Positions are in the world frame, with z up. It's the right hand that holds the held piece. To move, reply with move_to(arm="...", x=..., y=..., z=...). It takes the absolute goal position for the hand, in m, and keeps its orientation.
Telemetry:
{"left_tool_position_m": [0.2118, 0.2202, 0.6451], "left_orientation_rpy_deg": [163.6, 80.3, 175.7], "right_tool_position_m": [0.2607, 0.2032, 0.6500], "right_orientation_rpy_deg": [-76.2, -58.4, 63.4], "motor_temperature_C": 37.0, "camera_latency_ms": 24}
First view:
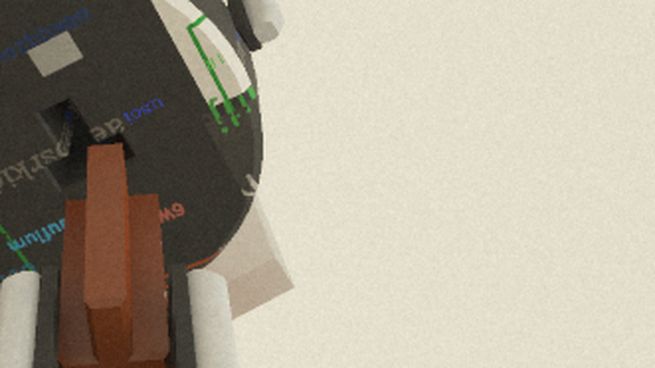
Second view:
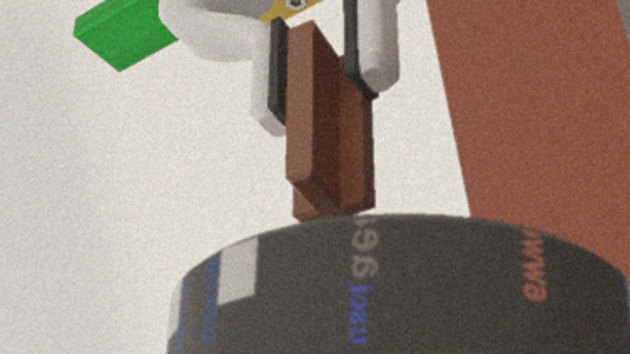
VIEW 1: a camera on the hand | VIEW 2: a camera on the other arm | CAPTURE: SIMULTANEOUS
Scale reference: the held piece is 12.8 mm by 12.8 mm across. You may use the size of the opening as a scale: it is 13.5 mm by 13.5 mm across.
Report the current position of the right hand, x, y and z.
[0.2607, 0.2032, 0.6500]
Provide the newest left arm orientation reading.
[163.6, 80.3, 175.7]
